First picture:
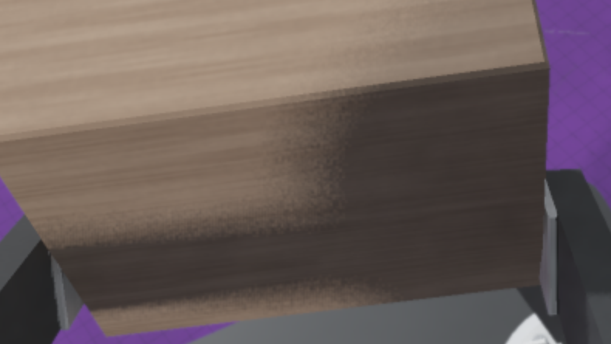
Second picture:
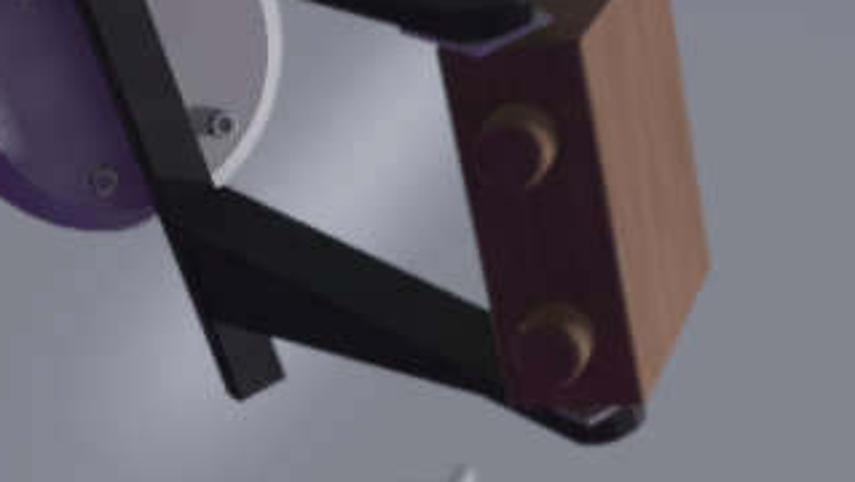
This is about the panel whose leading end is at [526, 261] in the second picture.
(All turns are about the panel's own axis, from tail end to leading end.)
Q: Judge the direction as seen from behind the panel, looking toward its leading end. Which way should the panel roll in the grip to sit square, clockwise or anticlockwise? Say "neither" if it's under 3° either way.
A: Clockwise
